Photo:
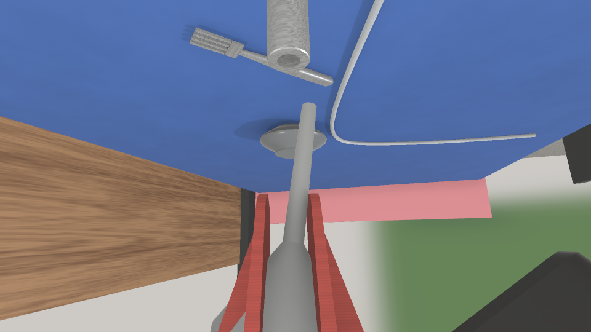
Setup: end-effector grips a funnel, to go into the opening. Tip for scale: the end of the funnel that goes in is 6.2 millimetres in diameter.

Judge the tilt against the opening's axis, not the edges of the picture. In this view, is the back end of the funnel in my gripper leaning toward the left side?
Yes
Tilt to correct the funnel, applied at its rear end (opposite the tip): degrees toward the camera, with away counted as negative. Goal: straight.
-5.6°
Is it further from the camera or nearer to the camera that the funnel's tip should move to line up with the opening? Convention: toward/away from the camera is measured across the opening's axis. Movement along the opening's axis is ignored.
further
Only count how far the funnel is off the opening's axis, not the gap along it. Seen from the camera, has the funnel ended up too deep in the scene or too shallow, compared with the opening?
Too shallow
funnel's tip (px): (309, 106)
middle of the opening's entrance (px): (288, 61)
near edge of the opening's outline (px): (288, 54)
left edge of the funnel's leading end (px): (301, 105)
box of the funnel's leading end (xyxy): [302, 102, 316, 110]
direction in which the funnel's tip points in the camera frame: [0.12, -0.94, 0.31]
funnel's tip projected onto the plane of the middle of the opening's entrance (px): (307, 58)
